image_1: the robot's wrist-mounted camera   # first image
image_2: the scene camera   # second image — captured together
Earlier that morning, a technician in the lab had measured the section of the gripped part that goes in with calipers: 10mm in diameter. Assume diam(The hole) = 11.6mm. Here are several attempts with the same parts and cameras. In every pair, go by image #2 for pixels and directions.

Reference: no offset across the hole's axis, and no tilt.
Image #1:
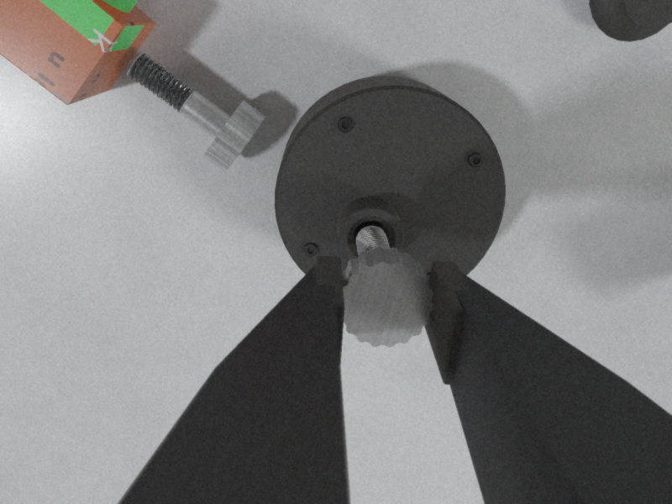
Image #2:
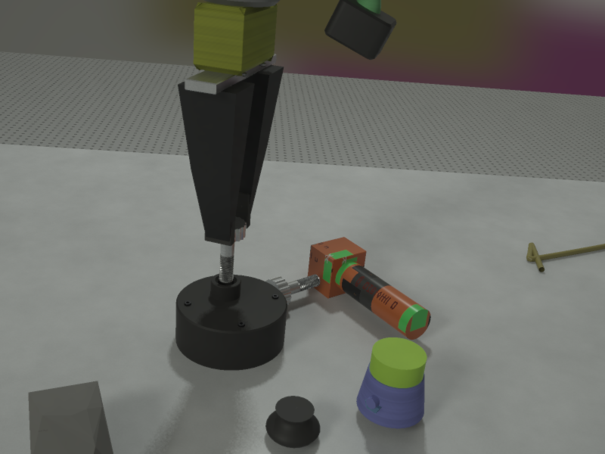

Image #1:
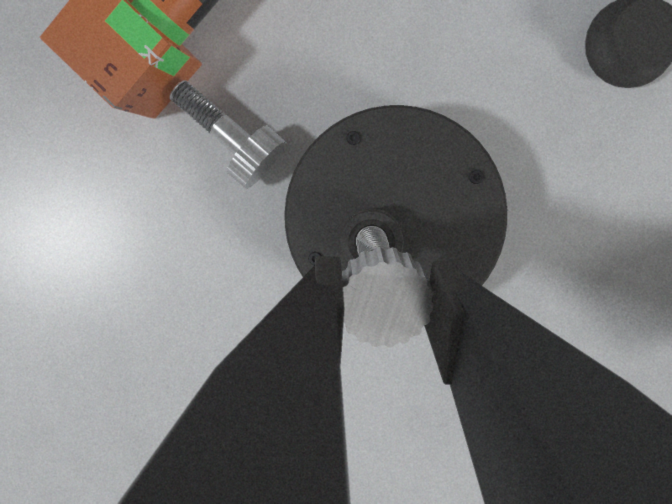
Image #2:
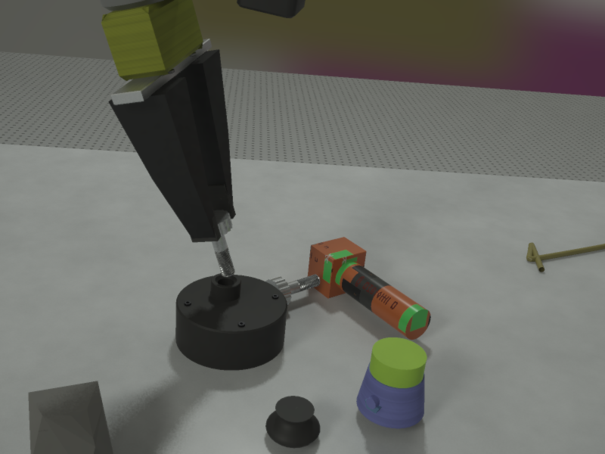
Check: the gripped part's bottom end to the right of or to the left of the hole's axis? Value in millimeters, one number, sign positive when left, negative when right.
-1.6
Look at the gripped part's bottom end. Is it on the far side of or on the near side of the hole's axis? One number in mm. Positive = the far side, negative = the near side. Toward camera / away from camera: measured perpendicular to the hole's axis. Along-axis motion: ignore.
-0.5
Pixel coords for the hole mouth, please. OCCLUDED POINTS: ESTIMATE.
(226, 279)
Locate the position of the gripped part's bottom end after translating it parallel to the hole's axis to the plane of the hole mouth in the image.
(228, 280)
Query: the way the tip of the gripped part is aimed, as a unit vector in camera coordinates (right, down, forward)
[0.20, 0.86, 0.46]
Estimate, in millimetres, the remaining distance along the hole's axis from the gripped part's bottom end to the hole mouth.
5.6 mm

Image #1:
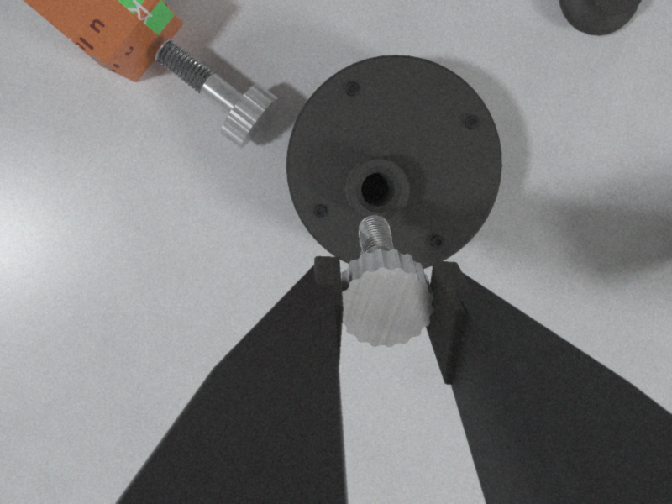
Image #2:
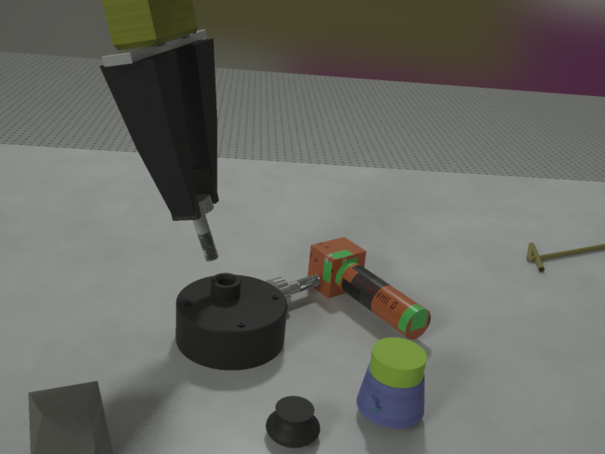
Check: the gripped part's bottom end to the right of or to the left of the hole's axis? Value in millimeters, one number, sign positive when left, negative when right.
+10.1
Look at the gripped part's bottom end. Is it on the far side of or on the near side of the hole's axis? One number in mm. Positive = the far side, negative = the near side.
+6.5
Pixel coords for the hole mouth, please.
(226, 279)
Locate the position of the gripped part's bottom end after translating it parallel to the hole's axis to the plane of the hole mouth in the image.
(211, 275)
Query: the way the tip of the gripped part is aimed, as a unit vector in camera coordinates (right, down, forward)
[0.25, 0.92, 0.31]
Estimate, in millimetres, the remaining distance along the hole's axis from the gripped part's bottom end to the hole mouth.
13.0 mm
